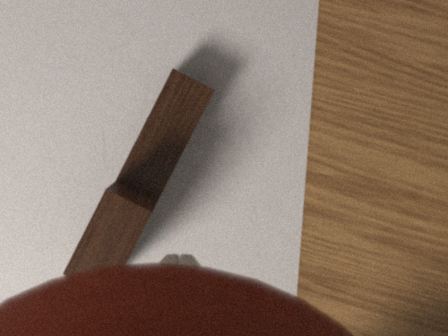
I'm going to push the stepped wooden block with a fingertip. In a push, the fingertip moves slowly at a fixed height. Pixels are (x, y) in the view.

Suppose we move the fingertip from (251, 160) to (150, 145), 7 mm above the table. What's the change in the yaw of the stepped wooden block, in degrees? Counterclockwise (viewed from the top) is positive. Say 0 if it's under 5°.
22
